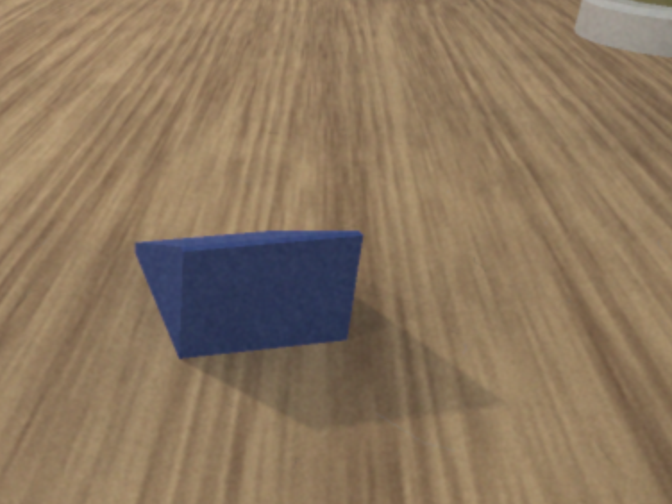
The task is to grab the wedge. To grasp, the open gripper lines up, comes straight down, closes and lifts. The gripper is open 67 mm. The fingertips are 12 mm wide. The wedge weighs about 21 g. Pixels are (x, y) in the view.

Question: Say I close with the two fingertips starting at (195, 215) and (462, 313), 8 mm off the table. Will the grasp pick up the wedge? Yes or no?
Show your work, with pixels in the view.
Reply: Way in: clear.
The fingers overlap it by 12 mm from their tips.
They meet a corner or a slope.
That's too steep for friction to hold.
Answer: No
